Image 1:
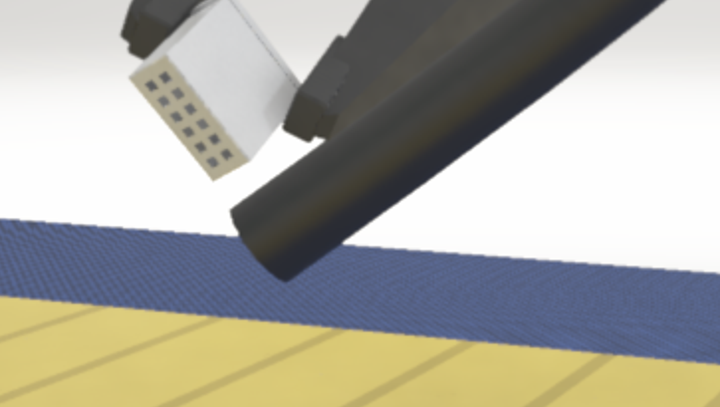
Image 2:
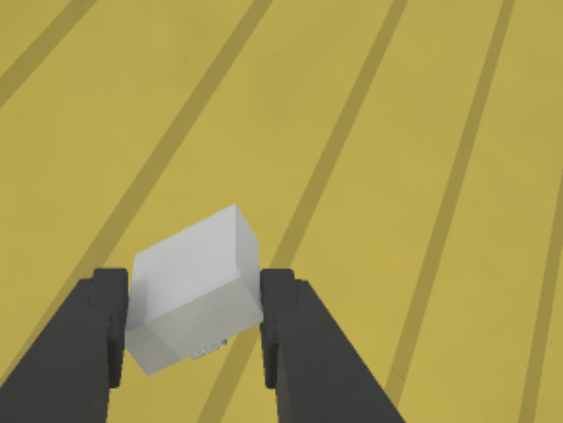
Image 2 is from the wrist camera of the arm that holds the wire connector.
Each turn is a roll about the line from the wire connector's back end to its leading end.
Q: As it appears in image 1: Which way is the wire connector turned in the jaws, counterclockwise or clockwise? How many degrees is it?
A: 31° clockwise
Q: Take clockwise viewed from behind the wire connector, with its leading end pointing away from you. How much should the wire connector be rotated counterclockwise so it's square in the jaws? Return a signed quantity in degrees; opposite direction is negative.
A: -31
